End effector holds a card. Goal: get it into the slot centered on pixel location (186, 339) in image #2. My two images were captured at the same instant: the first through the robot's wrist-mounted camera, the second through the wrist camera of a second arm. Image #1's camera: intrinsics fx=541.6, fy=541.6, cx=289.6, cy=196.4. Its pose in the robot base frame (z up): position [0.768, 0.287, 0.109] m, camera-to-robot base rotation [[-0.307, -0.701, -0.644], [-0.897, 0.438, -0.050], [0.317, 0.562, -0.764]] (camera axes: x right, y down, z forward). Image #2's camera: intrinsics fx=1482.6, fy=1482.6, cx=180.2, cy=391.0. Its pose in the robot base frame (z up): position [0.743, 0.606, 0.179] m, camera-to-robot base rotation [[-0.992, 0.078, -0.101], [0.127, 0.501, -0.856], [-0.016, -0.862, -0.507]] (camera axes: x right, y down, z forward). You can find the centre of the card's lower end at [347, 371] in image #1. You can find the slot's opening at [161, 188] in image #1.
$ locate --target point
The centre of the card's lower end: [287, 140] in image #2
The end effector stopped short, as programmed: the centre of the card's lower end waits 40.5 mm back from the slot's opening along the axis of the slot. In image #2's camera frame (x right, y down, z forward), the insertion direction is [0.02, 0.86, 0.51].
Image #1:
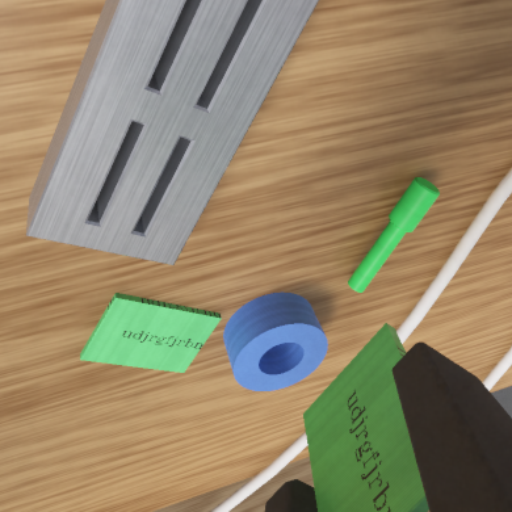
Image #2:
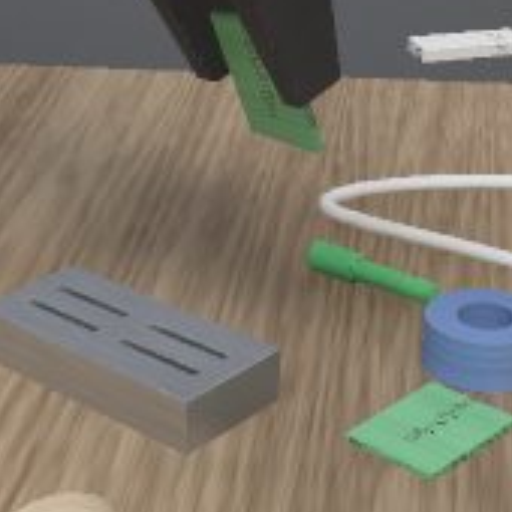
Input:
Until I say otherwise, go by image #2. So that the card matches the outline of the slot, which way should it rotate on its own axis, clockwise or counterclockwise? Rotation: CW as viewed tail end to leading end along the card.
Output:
Counterclockwise
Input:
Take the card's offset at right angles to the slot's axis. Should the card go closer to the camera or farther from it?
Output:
Closer
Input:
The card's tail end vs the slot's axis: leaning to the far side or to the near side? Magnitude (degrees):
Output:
10 degrees to the near side
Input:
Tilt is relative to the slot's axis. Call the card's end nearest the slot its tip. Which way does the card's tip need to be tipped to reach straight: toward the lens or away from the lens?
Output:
Toward the lens, by 10°.
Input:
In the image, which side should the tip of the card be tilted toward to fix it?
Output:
Left
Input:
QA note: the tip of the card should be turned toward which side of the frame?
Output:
Left
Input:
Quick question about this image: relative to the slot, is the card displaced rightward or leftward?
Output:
It's displaced rightward.
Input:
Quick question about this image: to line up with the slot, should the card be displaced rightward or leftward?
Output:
It should be displaced leftward.
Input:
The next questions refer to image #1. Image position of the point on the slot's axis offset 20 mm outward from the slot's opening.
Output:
[177, 250]
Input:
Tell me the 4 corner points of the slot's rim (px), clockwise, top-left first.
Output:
[180, 138], [191, 141], [144, 234], [133, 232]
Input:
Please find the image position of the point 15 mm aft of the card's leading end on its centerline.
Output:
[365, 433]
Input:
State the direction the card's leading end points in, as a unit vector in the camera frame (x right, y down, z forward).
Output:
[-0.09, -0.35, 0.93]
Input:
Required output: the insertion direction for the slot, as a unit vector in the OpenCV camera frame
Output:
[-0.32, -0.56, 0.76]
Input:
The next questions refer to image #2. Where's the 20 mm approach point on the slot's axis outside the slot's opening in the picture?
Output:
[185, 261]
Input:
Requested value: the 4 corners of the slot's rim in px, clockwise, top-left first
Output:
[145, 325], [152, 321], [229, 354], [222, 358]
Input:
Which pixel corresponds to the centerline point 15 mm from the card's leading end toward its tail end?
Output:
[268, 85]
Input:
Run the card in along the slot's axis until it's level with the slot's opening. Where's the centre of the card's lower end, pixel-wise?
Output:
[284, 297]
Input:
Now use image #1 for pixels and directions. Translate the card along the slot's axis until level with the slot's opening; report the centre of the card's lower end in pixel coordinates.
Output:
[280, 234]
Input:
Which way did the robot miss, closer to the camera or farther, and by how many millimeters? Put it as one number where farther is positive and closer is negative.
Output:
+24.3 mm
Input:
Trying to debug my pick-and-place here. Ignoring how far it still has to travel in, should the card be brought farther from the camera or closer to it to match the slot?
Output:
Closer
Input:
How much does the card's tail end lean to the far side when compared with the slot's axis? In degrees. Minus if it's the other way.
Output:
-18
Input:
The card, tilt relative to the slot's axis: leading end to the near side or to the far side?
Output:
Far side
